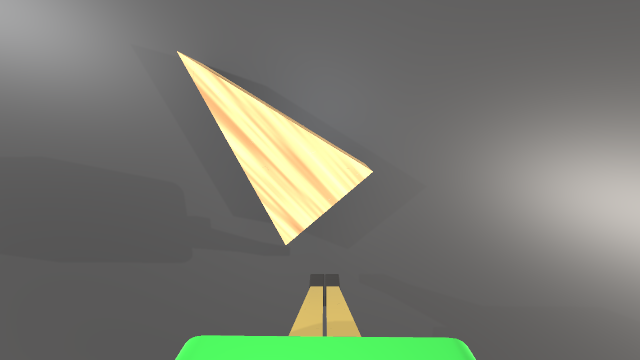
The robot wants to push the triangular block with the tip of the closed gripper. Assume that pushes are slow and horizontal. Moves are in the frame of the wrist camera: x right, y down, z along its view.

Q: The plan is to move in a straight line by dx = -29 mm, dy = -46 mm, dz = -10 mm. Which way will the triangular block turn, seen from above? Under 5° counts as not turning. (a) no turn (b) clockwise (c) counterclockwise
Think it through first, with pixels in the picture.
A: The push goes from (324, 278) to (278, 212).
In the picture, it goes mostly up.
The center of mass is at (285, 158).
The push's line passes left of the center of mass.
Pushing up, left of the center of mass, turns it clockwise.
Answer: b

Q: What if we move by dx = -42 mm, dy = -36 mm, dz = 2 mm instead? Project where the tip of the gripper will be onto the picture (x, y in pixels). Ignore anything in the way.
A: (262, 224)

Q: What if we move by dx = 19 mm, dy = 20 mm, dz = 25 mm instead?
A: (349, 290)
